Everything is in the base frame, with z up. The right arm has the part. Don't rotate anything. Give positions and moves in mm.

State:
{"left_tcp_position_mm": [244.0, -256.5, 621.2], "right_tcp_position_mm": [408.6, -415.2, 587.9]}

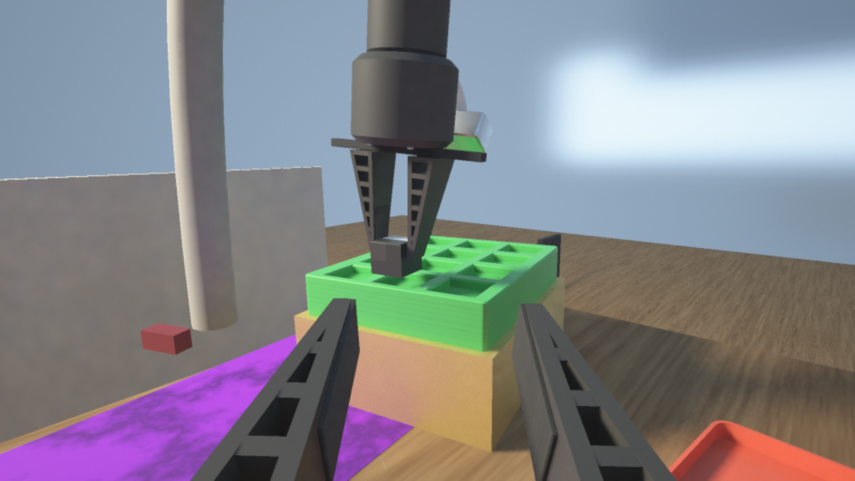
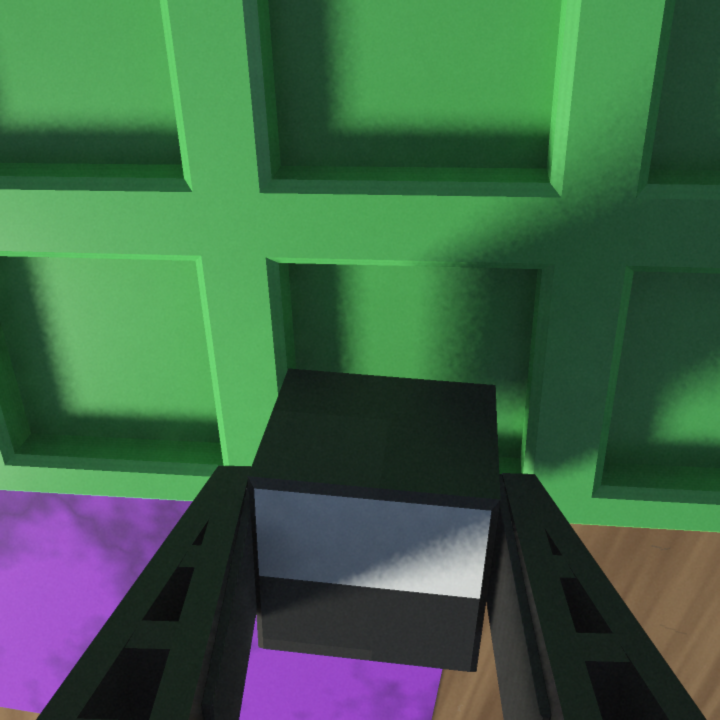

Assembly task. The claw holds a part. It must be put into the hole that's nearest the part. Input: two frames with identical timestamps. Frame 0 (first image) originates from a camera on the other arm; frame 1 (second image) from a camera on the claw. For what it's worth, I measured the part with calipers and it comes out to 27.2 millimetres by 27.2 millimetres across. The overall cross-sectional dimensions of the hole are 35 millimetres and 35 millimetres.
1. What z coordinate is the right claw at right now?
587.9
